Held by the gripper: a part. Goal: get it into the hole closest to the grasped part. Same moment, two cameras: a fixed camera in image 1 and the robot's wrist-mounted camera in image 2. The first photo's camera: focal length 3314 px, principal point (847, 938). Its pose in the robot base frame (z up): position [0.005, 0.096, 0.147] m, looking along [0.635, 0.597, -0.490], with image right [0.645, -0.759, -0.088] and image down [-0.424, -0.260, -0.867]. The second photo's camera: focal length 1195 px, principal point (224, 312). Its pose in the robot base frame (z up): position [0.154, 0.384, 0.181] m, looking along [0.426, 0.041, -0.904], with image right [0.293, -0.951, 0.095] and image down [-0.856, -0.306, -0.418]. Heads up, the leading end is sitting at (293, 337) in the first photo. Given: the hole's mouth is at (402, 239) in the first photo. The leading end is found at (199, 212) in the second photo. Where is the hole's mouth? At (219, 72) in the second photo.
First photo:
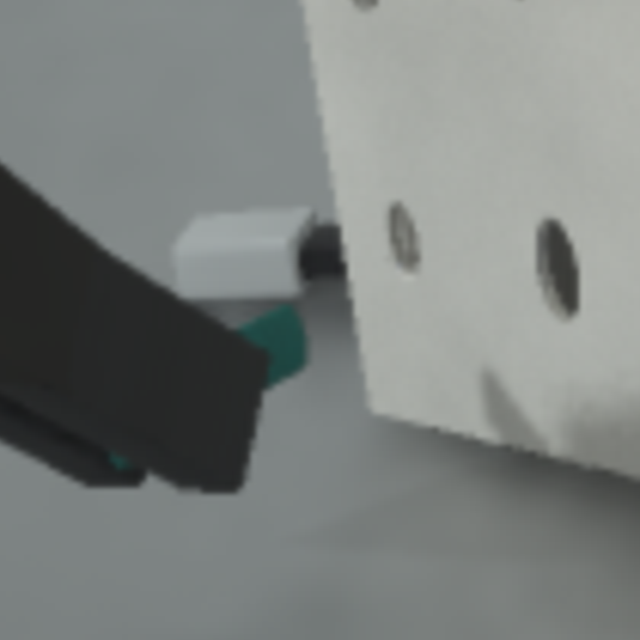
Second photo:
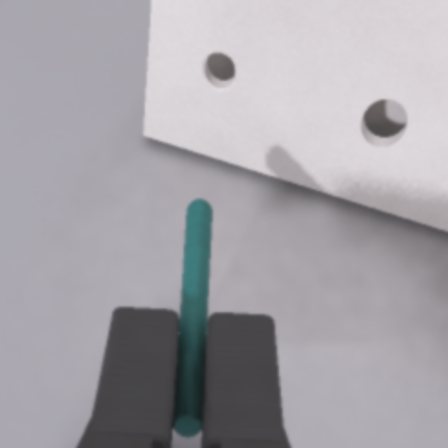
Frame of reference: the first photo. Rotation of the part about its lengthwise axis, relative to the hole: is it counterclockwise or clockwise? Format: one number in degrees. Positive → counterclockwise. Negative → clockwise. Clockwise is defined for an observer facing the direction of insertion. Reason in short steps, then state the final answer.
Across its leading end, its midline runs from (287, 303) to (300, 370)
Matched to the hole, that would run from (288, 304) to (298, 370)
So it's rolled about 3° counterclockwise
Final answer: 3
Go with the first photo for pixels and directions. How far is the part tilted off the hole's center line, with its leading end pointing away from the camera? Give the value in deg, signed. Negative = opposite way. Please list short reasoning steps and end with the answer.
If it were straight, the part would be seen about 54° from end-on
It's seen about 40° from end-on
Its back end leans 54 - 40 = 14° toward the camera, so its leading end points away from the camera
Final answer: 14
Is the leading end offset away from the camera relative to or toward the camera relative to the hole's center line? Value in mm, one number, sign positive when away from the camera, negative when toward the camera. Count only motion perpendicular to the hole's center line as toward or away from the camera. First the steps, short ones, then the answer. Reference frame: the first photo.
The first photo: leading end at (293, 337), hole at (402, 239)
The second photo: leading end at (199, 212), hole at (219, 72)
Let g be the gap along the axis, d the offset away from the first photo's camera, and s the offset downward in the first photo
s ≈ 5.9 mm
In the first photo it looks 16.3 mm out along the axis: 0.79 g + 0.62 d - 0.01 s = 16.3
In the second photo it looks 4.8 mm across the axis (right is positive): -0.87 d + 0.49 s = 4.8
Solving: g = 22.4 mm, d = -2.2 mm
Final answer: -2.2
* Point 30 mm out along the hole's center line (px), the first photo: (215, 313)
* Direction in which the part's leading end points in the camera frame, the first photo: [0.43, -0.44, 0.78]
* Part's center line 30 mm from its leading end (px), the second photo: (189, 392)
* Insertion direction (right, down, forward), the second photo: [0.29, -0.86, 0.43]
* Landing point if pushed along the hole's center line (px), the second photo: (241, 97)
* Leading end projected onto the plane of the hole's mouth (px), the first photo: (431, 280)
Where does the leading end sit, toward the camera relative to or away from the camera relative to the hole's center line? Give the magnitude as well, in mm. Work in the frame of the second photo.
Away, 4.1 mm
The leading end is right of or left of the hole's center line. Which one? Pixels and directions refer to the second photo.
Right
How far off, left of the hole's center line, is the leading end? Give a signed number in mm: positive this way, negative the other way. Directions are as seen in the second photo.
-4.8
